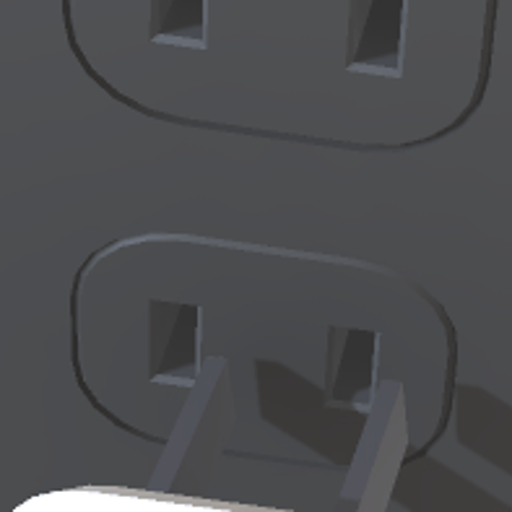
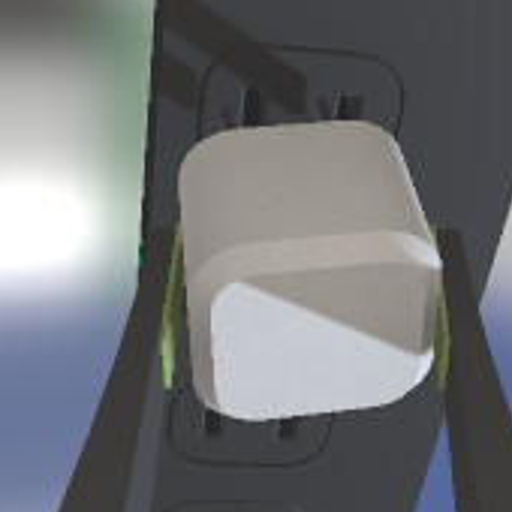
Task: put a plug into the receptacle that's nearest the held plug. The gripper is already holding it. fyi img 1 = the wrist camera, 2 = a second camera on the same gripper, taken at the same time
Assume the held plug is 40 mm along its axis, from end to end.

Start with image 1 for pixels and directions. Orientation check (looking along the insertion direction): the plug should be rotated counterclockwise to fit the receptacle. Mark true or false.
False
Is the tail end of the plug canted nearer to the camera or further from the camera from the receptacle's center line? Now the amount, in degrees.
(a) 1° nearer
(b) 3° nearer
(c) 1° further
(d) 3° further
d
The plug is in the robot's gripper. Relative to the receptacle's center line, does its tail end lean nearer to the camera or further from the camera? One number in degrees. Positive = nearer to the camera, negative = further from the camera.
-3
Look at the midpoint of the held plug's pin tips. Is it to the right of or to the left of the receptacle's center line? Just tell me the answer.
Right
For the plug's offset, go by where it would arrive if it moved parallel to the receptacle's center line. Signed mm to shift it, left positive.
3.9 mm
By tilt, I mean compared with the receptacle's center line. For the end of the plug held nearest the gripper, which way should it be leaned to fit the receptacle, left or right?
right
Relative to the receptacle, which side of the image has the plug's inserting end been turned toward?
Right
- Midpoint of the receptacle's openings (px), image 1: [263, 357]
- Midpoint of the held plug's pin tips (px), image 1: [309, 395]
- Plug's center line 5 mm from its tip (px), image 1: [286, 452]
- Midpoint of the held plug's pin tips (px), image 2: [273, 120]
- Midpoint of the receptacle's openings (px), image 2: [300, 116]
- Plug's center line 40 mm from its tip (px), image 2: [318, 341]
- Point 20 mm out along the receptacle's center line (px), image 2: [307, 214]
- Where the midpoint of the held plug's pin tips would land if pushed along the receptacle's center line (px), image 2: [272, 110]
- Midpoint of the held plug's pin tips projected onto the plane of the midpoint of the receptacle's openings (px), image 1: [316, 371]
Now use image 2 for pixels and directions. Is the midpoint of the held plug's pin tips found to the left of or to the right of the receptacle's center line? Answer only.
Left
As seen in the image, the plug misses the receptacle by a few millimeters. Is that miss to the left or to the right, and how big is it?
To the left, 3.7 mm
